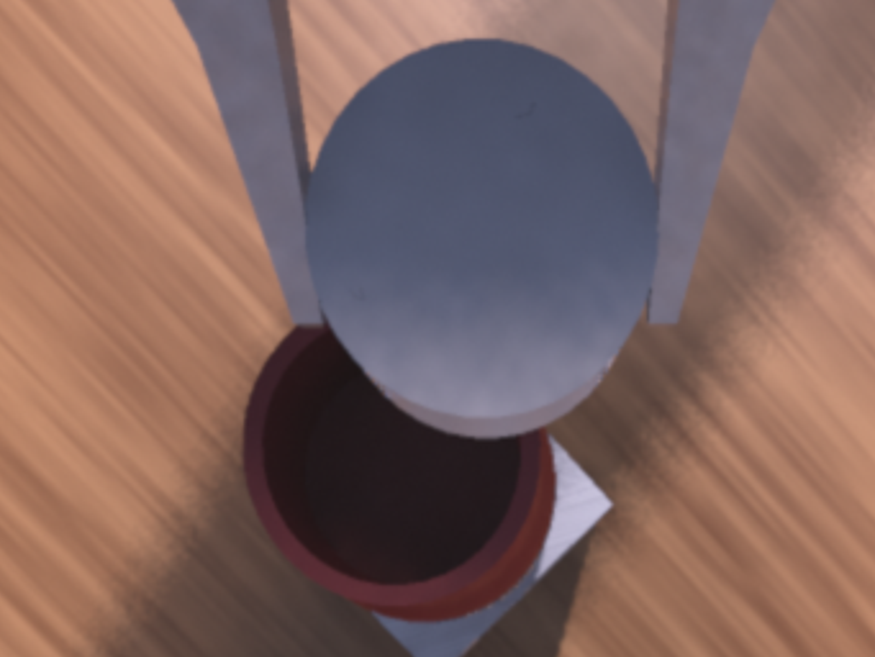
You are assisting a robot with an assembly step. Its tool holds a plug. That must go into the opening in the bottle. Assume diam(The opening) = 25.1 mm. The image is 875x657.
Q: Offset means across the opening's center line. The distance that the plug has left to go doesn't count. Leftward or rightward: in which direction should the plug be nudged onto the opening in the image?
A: Leftward
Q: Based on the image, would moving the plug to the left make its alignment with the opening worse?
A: No
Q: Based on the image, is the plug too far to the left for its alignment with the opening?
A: No
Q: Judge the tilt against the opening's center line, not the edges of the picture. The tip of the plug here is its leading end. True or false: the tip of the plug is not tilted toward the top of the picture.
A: True
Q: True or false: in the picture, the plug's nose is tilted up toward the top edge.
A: False
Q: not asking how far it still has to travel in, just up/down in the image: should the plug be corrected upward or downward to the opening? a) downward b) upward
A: a
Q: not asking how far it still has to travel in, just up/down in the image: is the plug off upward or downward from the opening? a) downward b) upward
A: b
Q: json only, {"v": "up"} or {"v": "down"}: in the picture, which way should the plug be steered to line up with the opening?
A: {"v": "down"}
